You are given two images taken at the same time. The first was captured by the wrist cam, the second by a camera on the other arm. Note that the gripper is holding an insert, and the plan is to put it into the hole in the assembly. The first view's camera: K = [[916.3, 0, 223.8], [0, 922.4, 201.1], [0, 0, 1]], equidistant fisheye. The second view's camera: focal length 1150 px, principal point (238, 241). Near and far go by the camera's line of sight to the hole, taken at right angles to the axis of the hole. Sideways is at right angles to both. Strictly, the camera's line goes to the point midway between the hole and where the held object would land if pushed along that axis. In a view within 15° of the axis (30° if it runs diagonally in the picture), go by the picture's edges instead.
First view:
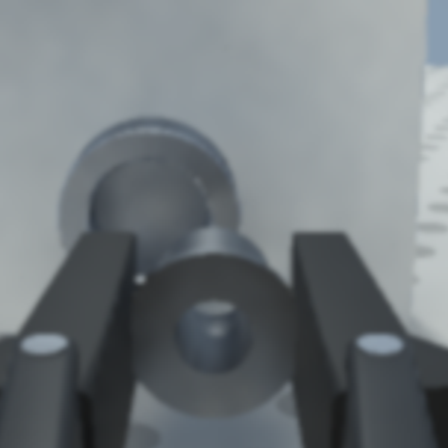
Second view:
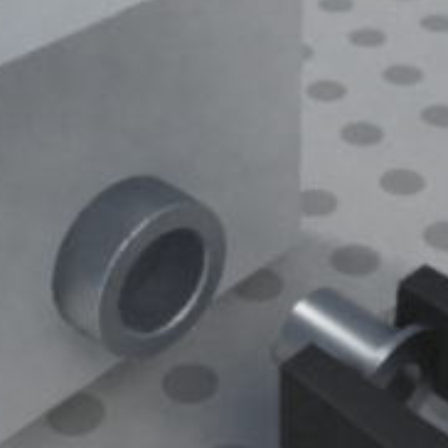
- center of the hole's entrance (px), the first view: (148, 221)
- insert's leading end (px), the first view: (214, 282)
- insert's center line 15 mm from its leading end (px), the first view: (213, 316)
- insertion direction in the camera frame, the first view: [-0.04, -0.26, 0.97]
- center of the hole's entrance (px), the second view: (165, 283)
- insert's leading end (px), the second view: (310, 329)
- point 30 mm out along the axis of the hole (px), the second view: (268, 351)
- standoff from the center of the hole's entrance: 30.0 mm
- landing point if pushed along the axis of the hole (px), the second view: (206, 264)
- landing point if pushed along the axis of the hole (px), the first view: (209, 231)
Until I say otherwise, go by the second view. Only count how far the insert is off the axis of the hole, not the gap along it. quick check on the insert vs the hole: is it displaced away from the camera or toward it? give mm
away from the camera, 9.1 mm
